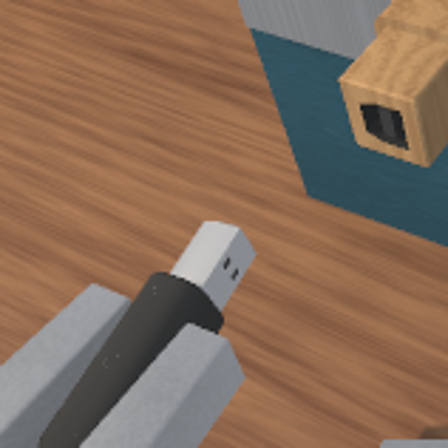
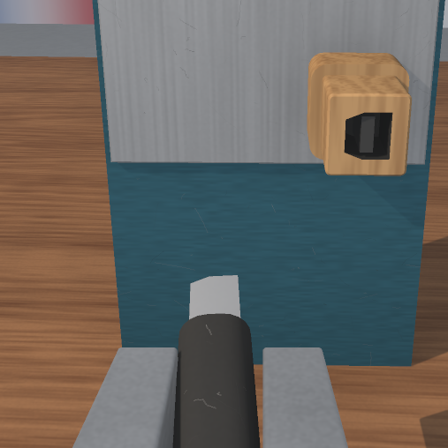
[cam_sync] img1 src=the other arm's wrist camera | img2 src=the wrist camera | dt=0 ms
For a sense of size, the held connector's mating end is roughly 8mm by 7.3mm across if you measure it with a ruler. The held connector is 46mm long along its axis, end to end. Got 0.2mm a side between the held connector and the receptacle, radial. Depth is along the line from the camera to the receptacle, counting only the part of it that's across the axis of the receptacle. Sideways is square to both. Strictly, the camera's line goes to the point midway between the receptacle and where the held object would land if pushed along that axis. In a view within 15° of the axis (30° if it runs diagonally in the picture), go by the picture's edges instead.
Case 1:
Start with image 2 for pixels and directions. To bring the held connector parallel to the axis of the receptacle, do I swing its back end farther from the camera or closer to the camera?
Closer

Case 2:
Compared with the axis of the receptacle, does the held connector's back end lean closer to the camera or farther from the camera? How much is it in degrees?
7.4 deg farther

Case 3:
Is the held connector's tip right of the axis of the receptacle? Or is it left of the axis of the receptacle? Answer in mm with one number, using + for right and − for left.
-26.3

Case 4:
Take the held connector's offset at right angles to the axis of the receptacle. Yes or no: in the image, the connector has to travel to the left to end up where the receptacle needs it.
No

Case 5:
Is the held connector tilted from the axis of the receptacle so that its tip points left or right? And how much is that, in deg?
4.7 deg left

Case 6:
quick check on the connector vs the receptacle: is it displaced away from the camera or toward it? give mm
away from the camera, 19.5 mm

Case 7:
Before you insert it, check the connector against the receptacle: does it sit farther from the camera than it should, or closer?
Farther
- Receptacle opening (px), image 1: (383, 124)
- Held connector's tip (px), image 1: (230, 234)
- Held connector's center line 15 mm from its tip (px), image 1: (179, 312)
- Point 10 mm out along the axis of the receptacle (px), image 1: (346, 169)
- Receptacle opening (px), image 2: (367, 136)
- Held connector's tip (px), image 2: (214, 295)
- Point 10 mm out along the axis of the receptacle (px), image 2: (376, 157)
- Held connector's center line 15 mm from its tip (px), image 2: (215, 367)
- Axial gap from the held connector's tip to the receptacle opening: 14.9 mm
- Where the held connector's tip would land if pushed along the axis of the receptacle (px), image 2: (221, 249)
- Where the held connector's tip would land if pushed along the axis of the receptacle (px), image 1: (285, 173)
